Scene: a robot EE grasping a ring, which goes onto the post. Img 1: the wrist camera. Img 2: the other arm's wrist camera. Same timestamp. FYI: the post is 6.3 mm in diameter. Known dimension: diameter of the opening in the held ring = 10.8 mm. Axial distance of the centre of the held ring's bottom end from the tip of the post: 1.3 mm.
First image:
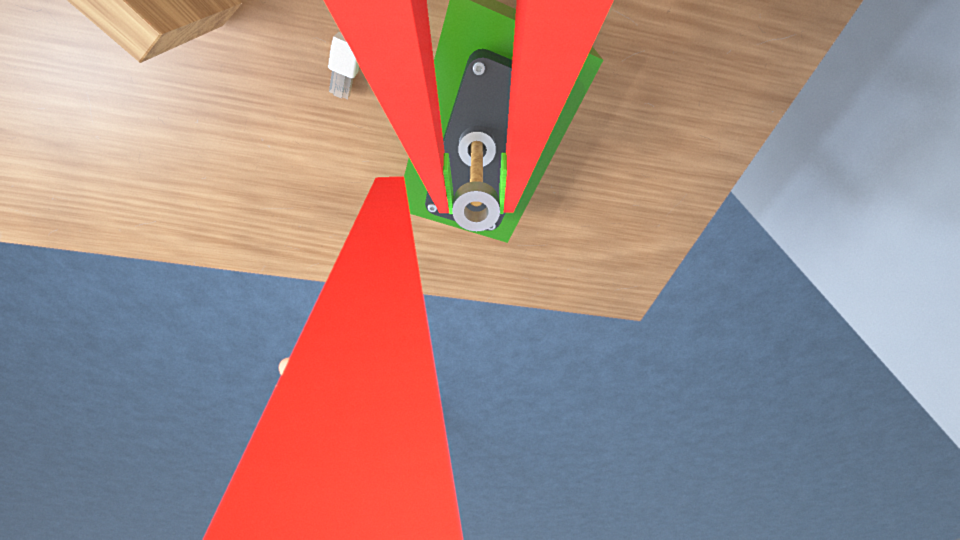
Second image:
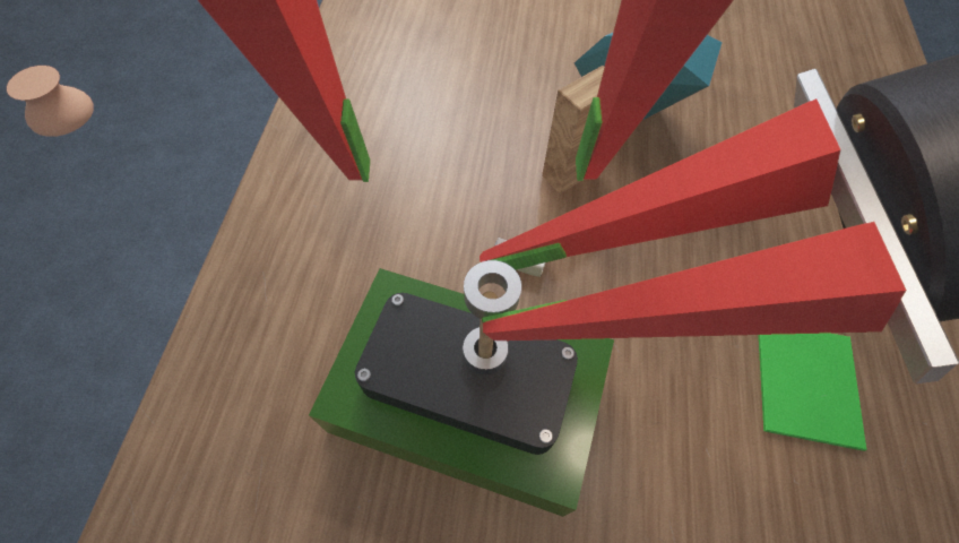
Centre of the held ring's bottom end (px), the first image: (476, 201)
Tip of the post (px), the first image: (476, 201)
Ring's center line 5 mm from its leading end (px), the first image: (476, 207)
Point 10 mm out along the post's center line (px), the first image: (476, 213)
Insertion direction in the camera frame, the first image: [0.00, -0.68, 0.73]
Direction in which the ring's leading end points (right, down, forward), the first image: [0.00, -0.68, 0.73]
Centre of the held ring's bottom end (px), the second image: (491, 296)
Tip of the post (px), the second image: (489, 297)
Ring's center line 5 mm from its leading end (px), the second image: (492, 290)
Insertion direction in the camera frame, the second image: [-0.02, 0.48, 0.88]
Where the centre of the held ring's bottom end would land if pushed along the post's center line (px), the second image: (491, 297)
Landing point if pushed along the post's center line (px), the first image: (476, 199)
